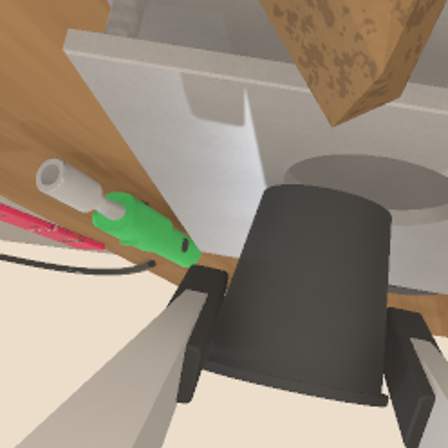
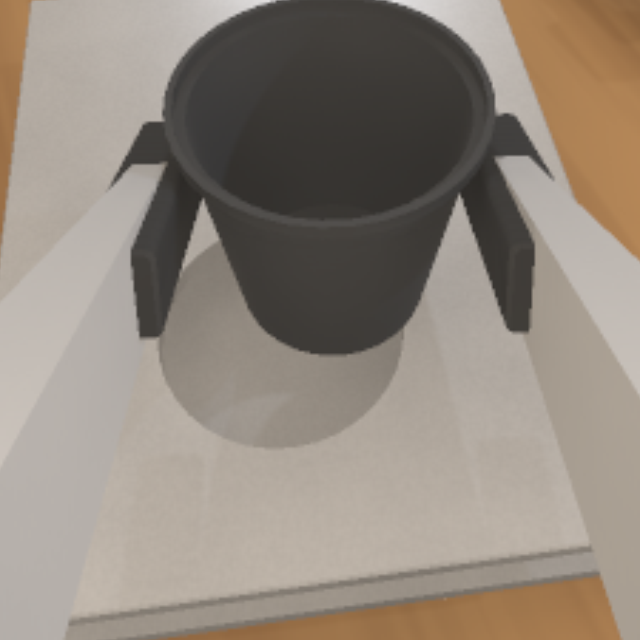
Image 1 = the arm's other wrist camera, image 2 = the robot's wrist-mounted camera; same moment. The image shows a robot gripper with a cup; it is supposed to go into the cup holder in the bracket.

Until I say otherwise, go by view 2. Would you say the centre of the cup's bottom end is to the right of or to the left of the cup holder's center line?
right

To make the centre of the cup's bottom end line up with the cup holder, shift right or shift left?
left
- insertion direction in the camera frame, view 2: [0.05, 0.64, 0.77]
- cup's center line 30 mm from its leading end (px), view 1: (298, 342)
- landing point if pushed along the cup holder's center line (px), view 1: (328, 198)
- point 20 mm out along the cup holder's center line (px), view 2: (269, 257)
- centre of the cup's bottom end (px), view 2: (332, 274)
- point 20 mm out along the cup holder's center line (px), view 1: (357, 288)
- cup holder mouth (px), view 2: (280, 325)
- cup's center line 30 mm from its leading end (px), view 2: (329, 144)
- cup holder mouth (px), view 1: (372, 194)

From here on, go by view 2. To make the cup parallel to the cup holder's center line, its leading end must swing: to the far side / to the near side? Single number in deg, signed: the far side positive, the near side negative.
+4

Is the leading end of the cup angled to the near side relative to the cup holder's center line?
yes
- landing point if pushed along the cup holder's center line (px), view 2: (332, 280)
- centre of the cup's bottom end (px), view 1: (326, 207)

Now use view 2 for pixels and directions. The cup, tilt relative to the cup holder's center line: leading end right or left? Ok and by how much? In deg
left, 1 degree

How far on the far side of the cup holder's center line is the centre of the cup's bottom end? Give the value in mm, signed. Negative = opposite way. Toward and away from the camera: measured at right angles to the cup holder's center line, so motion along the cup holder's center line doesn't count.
+6.8

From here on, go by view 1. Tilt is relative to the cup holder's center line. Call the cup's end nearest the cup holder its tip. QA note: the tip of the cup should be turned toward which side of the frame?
Left

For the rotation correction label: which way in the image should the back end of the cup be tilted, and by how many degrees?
Right, 2°
